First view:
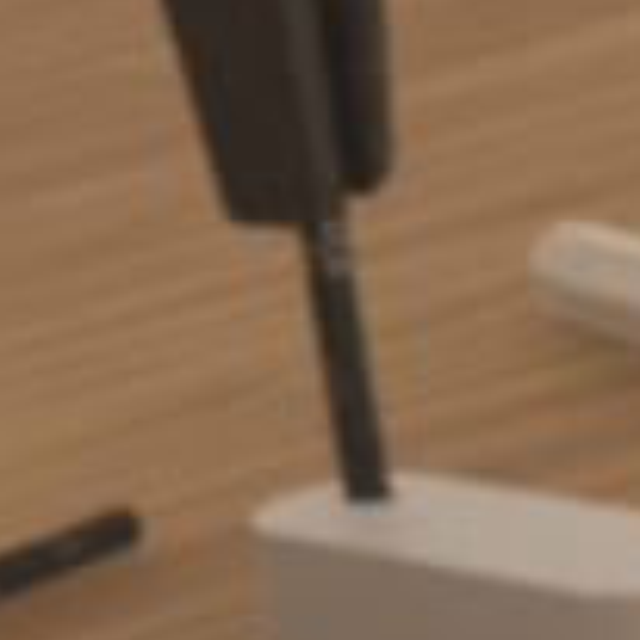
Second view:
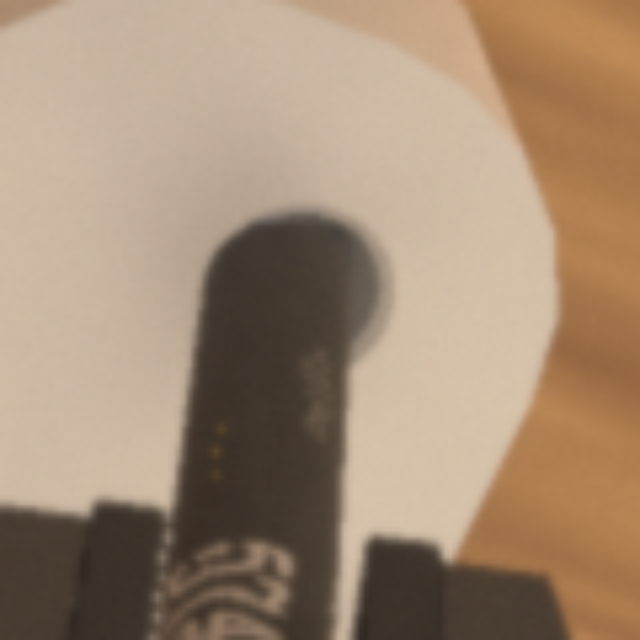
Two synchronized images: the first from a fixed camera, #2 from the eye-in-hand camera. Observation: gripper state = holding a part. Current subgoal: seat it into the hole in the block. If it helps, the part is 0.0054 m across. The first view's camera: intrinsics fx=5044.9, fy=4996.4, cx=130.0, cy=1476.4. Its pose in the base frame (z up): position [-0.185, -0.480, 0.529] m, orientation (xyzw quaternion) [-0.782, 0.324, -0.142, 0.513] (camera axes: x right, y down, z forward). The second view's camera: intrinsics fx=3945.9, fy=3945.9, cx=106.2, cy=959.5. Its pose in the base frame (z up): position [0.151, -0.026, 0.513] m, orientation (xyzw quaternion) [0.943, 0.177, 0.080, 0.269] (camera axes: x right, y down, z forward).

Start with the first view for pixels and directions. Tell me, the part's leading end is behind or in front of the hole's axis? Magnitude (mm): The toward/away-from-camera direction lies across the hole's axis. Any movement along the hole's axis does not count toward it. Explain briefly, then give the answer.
The first view: tip at (367, 495), hole at (373, 497)
The second view: tip at (277, 293), hole at (301, 295)
Let g be the gap along the axis, d the offset away from the first view's camera, and s the offset to the right in the first view
s ≈ -0.7 mm
In the first view it looks 0.3 mm out along the axis: 0.97 g + 0.26 d = 0.3
In the second view it looks -0.8 mm across the axis (right is positive): 0.98 d + 0.2 s = -0.8
Solving: g = 0.5 mm, d = -0.7 mm
Final answer: In front, 0.7 mm
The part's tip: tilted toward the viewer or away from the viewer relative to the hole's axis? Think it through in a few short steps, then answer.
If it were straight, the part would be seen about 75° from end-on
It's seen about 69° from end-on
Its tail end leans 75 - 69 = 6° toward the viewer, so its tip points away from the viewer
Final answer: Away
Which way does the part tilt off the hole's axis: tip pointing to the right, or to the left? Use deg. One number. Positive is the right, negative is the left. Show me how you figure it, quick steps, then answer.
Tip at (367, 495)
30 mm back along its center line: (323, 236)
If it were straight, that would be at (342, 225)
The difference has a component of 20.6 px to the left
At about 9.29 px/mm, that's 20.6 / 9.29 = 2.2 mm
Its tail end leans asin(2.2 / 30) = 4° that way, so its tip points to the right
Final answer: 4
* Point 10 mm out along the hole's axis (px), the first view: (365, 409)
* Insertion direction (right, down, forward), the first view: [0.11, 0.89, 0.43]
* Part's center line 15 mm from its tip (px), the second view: (261, 467)
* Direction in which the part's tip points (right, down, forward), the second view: [0.07, -0.52, 0.85]
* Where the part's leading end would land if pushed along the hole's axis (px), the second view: (276, 287)
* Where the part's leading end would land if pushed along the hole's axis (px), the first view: (367, 499)
